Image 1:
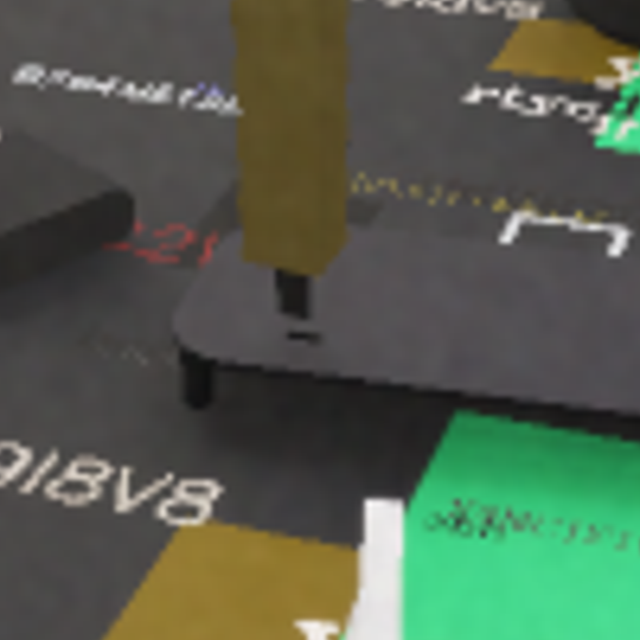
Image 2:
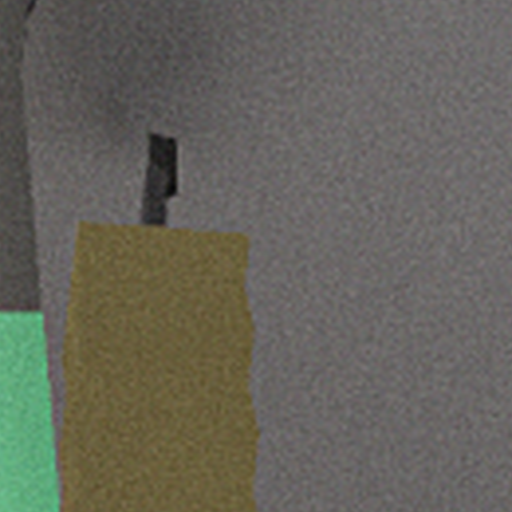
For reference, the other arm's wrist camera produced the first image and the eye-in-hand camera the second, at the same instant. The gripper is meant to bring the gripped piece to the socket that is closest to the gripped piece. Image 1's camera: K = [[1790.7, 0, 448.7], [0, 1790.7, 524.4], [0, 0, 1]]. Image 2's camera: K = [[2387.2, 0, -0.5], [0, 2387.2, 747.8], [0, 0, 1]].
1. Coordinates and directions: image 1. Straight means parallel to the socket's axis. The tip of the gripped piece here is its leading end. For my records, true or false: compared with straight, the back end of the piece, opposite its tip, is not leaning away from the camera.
True
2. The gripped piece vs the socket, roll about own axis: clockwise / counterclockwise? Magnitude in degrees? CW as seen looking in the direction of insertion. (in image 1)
9° clockwise
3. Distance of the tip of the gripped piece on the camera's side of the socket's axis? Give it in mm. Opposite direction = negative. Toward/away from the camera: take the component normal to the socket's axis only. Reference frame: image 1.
0.5
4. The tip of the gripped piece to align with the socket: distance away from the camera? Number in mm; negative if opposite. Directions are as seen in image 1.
0.5
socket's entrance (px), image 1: (305, 336)
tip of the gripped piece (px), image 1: (296, 315)
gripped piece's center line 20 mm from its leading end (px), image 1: (294, 199)
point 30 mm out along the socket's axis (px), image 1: (300, 160)
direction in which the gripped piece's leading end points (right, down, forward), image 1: [-0.04, 0.78, 0.63]
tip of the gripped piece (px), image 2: (152, 192)
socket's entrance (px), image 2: (162, 169)
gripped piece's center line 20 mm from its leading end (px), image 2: (153, 382)
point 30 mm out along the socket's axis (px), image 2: (176, 448)
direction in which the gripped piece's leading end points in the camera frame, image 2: [0.04, -0.79, 0.61]
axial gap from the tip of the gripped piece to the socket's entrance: 4.2 mm
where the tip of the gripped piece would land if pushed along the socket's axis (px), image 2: (151, 157)
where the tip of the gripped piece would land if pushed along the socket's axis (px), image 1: (296, 338)
